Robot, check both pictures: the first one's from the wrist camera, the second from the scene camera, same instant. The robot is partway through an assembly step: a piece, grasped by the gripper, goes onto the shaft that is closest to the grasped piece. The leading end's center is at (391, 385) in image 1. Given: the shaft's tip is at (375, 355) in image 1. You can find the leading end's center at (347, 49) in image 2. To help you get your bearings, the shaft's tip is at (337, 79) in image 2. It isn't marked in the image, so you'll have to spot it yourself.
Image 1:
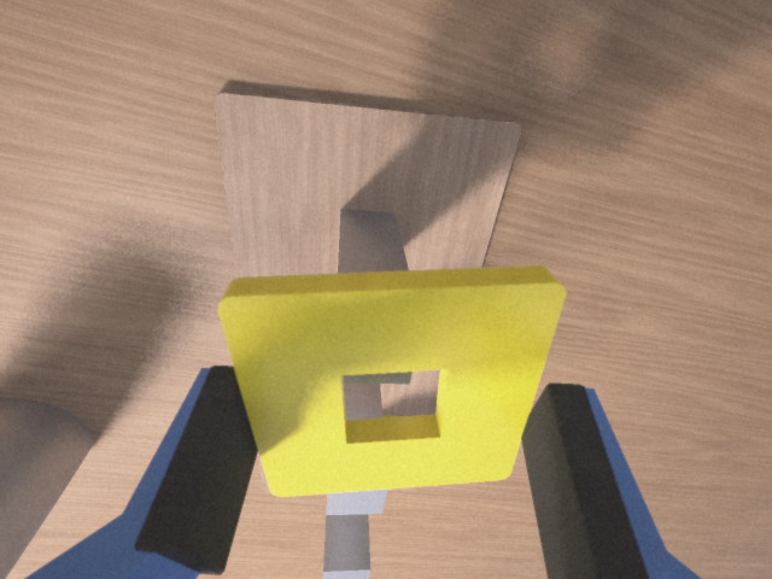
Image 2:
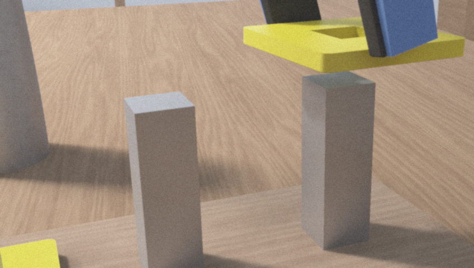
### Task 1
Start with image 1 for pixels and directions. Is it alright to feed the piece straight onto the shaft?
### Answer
Not yet. Twist the piece 6.1° clockwise, as seen from its rear end. Move the piece 2.7 mm left and 1.6 mm to the far side. Then slide it straight on.
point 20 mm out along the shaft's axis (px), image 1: (381, 436)
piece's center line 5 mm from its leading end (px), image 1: (394, 406)
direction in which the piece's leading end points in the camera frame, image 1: [-0.08, -0.54, 0.84]
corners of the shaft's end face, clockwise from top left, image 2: (301, 76), (348, 70), (375, 82), (325, 89)
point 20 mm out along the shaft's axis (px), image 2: (339, 18)
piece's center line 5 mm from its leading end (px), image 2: (348, 33)
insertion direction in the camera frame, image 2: [0.03, 0.94, 0.33]
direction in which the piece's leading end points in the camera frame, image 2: [0.01, 0.95, 0.32]
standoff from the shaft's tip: 10.3 mm
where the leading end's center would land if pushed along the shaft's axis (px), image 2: (346, 80)
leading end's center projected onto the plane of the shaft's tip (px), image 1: (387, 348)
